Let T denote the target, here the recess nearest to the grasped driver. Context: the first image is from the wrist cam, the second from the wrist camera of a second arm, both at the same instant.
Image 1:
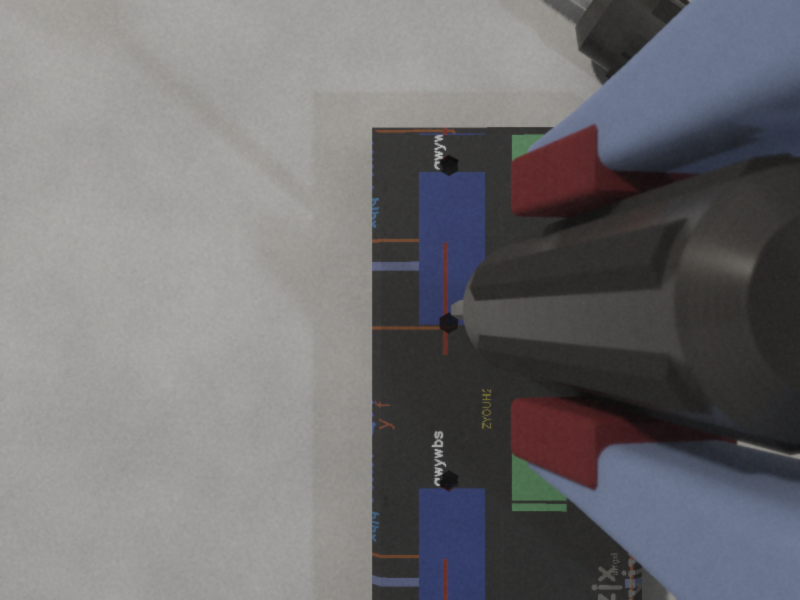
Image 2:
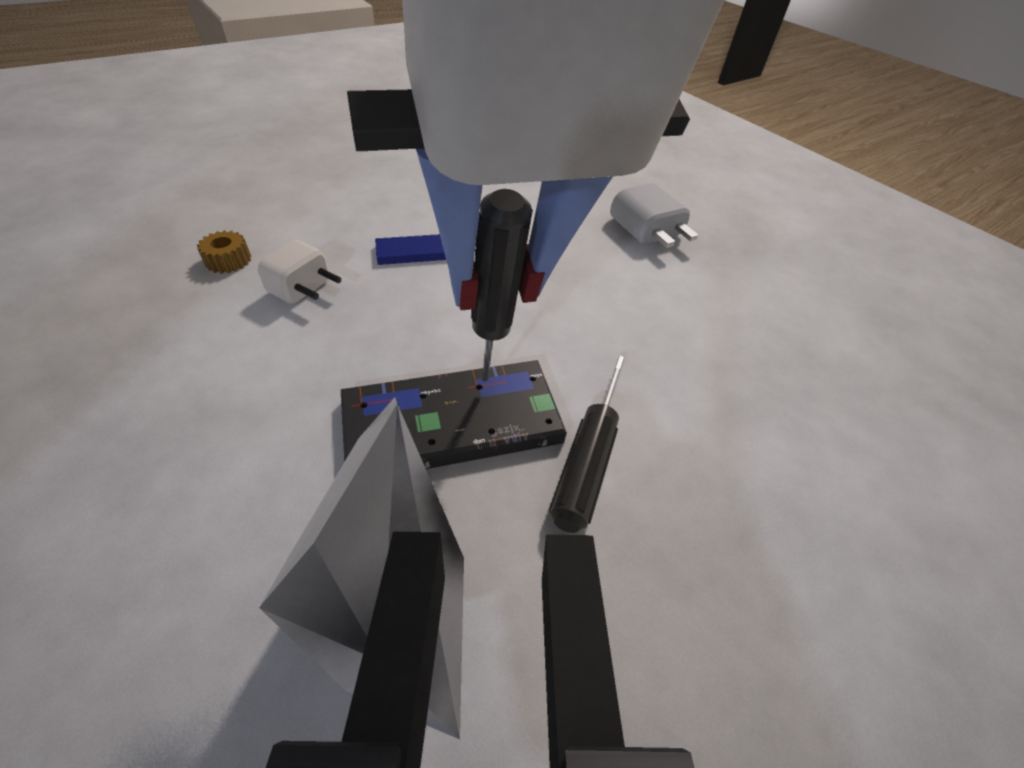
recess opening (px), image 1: (448, 323)
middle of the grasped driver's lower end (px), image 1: (459, 310)
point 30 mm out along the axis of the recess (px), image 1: (455, 326)
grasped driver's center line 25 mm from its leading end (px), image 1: (492, 309)
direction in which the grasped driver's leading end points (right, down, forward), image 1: [-0.13, 0.01, 0.99]
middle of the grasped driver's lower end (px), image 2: (484, 378)
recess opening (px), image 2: (479, 387)
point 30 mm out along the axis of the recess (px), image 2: (480, 347)
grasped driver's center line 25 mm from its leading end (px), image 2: (488, 350)
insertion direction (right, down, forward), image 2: [-0.07, 0.65, 0.76]
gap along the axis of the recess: 7.9 mm
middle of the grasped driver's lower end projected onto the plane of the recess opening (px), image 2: (484, 388)
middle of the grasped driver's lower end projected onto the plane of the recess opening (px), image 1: (457, 310)

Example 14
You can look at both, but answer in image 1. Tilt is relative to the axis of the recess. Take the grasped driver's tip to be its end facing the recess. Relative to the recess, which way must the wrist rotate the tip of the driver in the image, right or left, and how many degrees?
Right, 9 degrees

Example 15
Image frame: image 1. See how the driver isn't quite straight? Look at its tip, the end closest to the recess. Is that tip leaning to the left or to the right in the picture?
Left

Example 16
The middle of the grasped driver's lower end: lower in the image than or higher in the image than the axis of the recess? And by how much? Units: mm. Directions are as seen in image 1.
higher, 2.4 mm

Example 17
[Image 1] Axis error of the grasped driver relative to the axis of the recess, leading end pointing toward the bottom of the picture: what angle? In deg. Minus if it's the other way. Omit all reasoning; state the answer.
0

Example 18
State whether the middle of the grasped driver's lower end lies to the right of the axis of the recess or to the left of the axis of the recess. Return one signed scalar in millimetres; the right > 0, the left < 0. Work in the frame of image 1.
1.6

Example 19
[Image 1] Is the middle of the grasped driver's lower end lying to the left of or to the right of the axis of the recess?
right

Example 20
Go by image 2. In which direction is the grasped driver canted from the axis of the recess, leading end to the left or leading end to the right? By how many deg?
left, 3°

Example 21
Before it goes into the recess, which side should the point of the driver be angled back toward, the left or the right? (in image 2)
It should be angled back toward the right.
